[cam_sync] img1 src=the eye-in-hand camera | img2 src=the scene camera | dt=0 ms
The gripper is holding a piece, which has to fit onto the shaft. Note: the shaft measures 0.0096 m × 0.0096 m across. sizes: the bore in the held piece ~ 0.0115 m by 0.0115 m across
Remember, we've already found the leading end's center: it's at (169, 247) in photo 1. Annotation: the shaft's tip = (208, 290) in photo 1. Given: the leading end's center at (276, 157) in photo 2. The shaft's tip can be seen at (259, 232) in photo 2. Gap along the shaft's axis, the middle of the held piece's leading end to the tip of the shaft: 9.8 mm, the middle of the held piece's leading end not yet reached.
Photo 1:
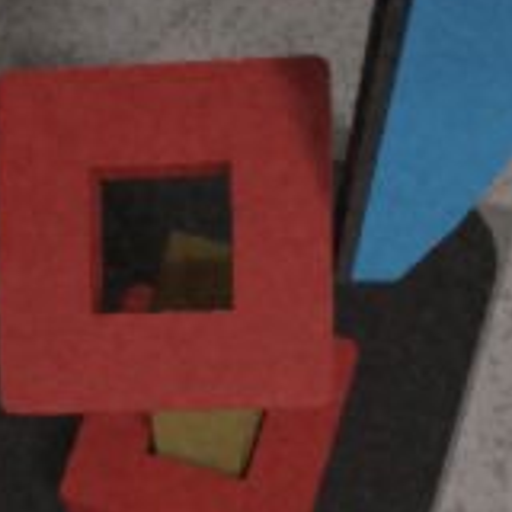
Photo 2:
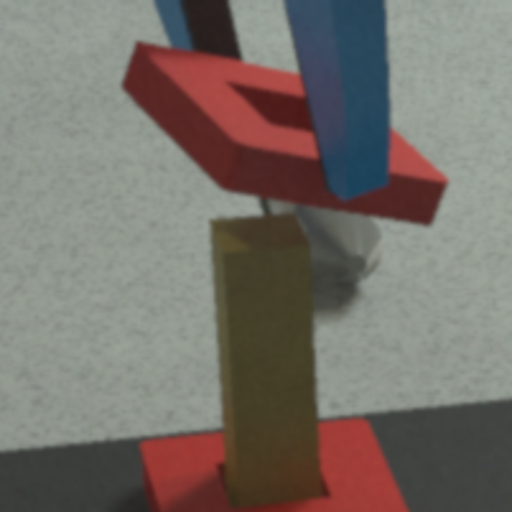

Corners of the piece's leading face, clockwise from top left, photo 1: (6, 88), (331, 71), (333, 407), (16, 414)
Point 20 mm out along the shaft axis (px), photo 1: (206, 170)
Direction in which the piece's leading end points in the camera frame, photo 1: [0.14, -0.12, 0.98]
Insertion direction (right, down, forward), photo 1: [0.04, 0.24, 0.97]
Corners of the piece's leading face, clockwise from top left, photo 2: (115, 85), (326, 126), (436, 229), (221, 192)
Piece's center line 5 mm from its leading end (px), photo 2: (291, 116)
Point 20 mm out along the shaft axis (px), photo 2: (250, 62)
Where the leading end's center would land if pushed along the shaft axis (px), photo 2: (280, 240)
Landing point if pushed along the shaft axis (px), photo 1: (173, 301)

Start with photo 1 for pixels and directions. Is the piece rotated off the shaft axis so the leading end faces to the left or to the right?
Right

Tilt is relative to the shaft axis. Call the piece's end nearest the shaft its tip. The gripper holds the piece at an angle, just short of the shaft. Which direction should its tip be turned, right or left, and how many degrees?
Left, 6.4 degrees

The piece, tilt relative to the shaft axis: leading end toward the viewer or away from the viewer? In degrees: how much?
Away, 20.6 degrees

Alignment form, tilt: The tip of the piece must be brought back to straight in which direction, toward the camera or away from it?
The tip must be brought back 20.6° toward the camera.

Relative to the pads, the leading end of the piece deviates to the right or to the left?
Right

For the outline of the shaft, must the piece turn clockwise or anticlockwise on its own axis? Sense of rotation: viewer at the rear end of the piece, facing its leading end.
Clockwise

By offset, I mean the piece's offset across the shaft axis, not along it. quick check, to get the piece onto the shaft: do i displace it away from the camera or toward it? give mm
away from the camera, 0.9 mm

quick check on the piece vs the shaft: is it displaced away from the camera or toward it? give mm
toward the camera, 0.9 mm
